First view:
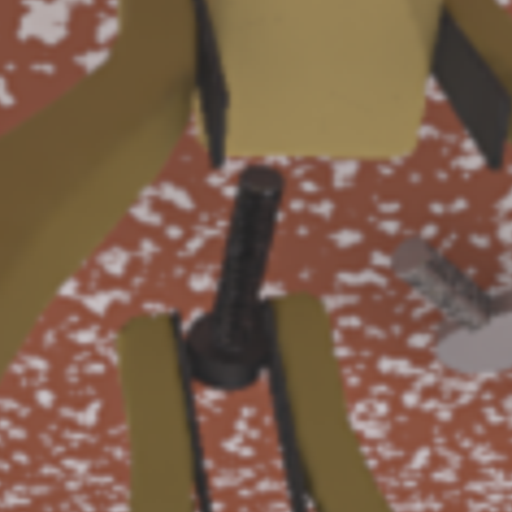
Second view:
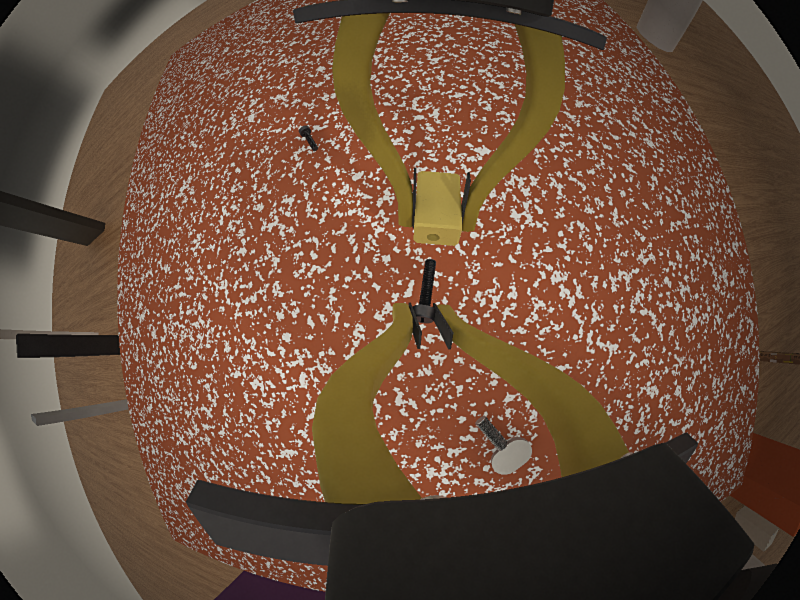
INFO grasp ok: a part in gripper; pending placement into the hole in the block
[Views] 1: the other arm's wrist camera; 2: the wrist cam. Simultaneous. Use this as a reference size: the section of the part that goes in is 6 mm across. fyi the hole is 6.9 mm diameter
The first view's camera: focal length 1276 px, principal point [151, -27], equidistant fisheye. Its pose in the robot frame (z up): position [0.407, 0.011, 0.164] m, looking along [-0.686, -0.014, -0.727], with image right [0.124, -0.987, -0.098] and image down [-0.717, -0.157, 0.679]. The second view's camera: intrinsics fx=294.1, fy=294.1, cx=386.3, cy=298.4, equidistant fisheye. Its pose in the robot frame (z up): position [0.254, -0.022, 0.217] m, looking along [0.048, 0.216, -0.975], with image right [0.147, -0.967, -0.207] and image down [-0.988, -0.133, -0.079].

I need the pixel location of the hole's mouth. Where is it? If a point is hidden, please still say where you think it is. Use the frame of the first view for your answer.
[281, 114]
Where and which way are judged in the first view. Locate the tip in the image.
[262, 176]
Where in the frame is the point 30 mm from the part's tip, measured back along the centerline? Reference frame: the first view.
[224, 354]
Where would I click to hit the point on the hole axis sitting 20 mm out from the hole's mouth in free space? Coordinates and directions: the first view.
[264, 251]
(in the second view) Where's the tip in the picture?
[430, 261]
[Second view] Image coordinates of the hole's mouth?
[433, 237]
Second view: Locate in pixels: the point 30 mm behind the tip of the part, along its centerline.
[423, 315]
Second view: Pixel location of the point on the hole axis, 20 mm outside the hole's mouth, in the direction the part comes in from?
[431, 270]
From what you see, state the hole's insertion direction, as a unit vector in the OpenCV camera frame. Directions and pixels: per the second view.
[0.11, -0.92, 0.37]
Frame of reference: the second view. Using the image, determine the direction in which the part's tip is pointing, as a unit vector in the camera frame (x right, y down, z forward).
[0.18, -0.92, 0.35]
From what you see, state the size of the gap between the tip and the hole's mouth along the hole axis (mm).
11.9 mm
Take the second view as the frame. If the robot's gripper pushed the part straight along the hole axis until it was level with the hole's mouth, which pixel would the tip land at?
[431, 242]
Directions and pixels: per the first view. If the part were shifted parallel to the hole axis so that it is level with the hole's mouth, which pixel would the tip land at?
[272, 93]
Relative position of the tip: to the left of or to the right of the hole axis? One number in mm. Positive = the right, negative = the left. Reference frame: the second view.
-0.7
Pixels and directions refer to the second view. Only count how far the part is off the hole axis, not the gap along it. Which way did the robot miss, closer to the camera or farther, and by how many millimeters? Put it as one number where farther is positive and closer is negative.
+4.8 mm
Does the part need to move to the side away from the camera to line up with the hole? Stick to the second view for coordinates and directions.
No
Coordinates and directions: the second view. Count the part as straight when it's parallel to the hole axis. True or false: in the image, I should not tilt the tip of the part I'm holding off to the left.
False
